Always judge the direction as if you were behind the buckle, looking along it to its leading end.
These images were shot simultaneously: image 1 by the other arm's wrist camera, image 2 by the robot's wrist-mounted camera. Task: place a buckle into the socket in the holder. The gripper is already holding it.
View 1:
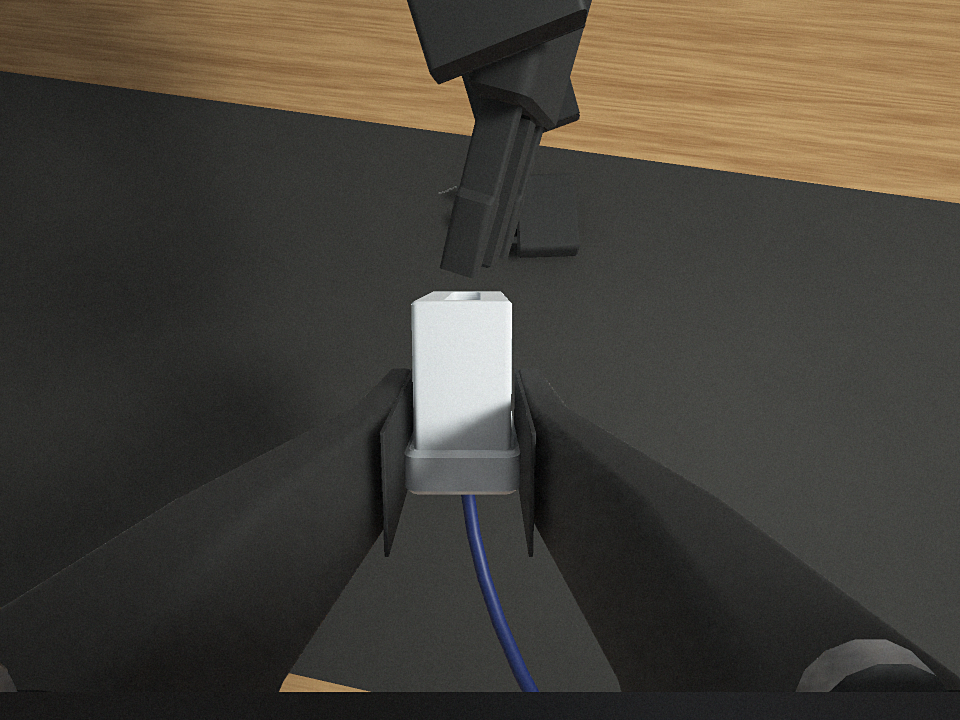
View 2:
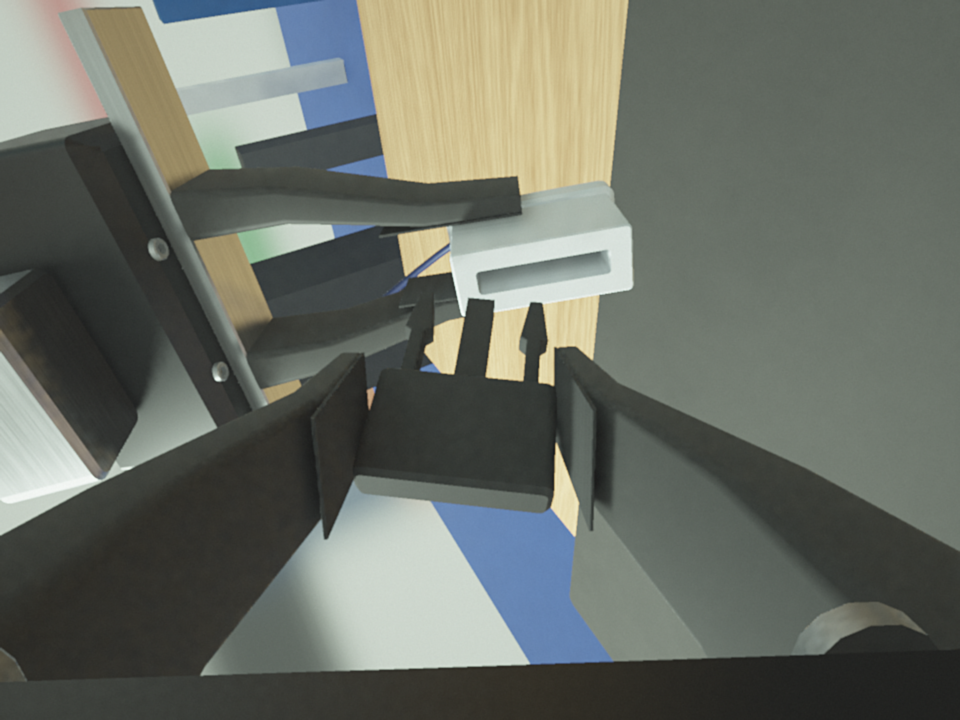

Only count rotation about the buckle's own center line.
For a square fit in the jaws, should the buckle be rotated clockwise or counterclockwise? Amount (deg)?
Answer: counterclockwise, 2 degrees
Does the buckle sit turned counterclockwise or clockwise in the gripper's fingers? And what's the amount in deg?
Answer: clockwise, 2 degrees
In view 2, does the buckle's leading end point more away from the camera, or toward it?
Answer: away
